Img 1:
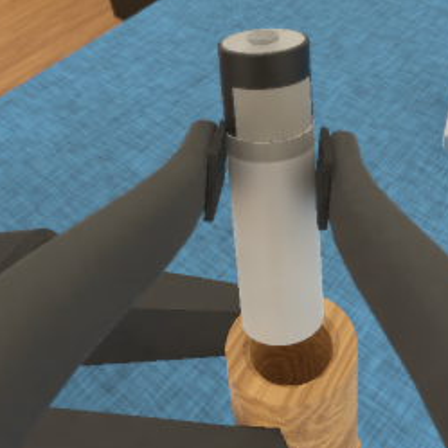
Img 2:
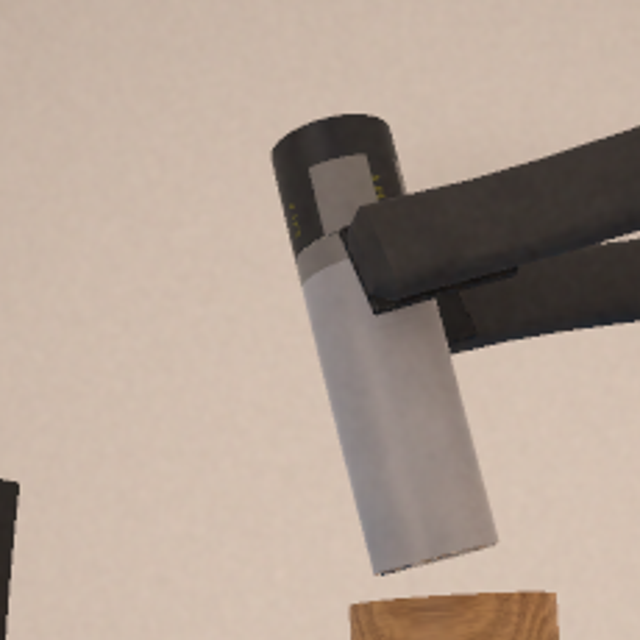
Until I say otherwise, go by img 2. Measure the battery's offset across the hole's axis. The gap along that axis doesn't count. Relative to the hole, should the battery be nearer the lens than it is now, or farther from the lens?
Farther

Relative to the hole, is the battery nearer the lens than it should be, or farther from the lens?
Nearer

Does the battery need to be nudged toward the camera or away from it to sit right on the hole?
Away from it

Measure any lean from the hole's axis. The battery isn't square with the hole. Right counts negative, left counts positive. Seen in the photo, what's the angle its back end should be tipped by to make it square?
-12°

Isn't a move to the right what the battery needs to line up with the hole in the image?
Yes

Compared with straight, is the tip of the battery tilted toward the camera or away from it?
The tip is tilted 4° away from the camera.
